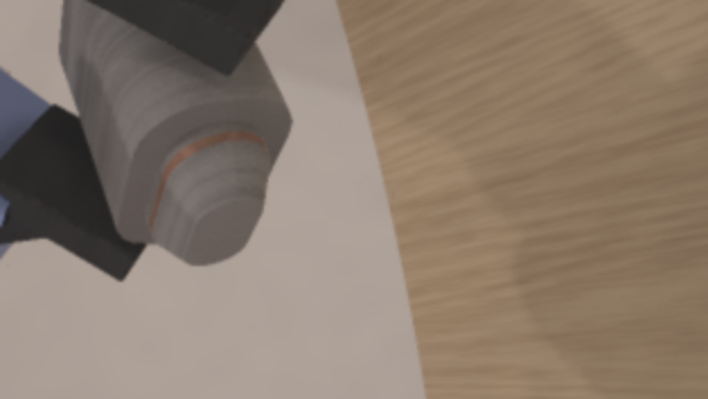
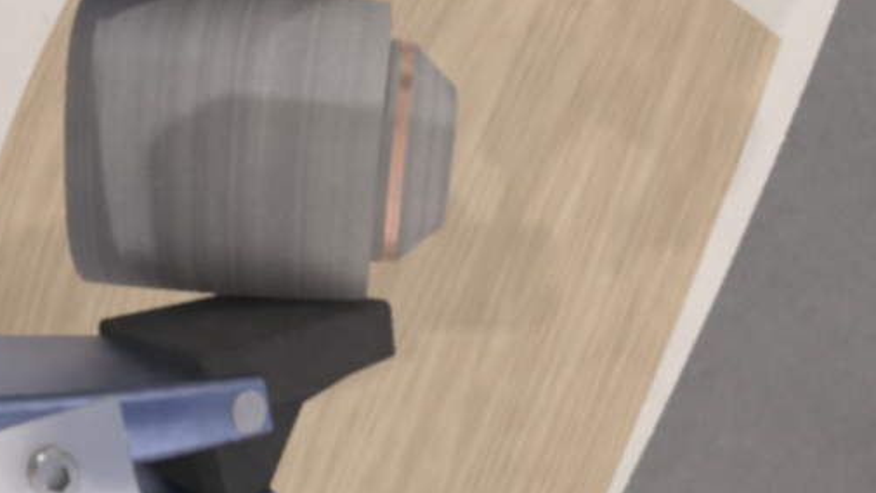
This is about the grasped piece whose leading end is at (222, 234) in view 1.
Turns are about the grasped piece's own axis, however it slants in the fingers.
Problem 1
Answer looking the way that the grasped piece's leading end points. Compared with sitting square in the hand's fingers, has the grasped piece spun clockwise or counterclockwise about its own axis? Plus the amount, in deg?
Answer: clockwise, 12°

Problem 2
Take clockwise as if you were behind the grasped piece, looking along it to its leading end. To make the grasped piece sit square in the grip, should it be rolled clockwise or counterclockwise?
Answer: counterclockwise

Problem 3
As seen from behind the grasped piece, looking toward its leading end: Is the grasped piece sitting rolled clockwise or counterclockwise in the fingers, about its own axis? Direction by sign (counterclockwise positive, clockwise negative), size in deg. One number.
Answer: -12

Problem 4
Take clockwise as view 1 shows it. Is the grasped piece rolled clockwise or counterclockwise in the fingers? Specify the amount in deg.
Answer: counterclockwise, 12°
